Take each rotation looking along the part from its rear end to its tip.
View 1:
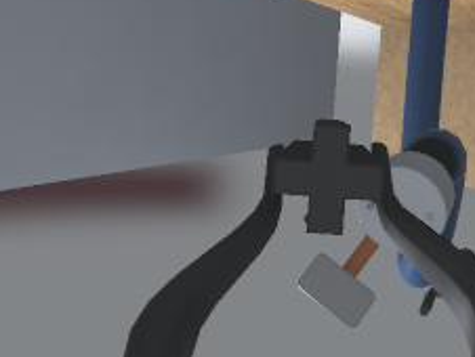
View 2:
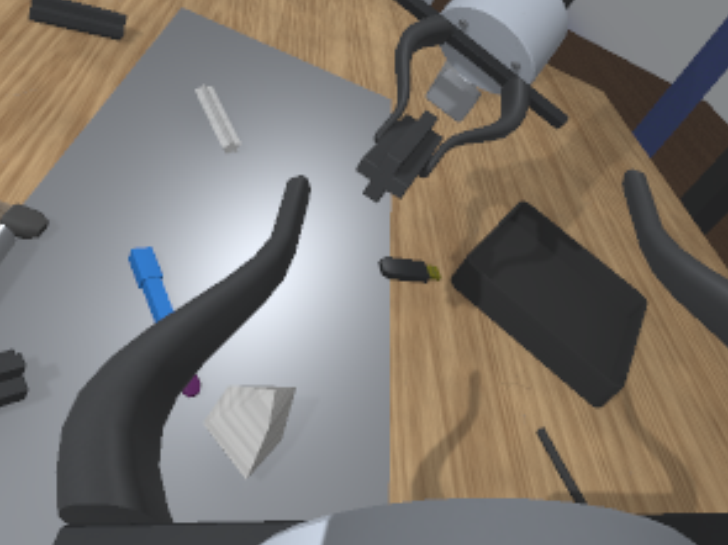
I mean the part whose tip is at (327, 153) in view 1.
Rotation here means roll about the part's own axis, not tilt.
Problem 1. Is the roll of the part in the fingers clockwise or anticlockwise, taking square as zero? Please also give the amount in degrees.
5° clockwise
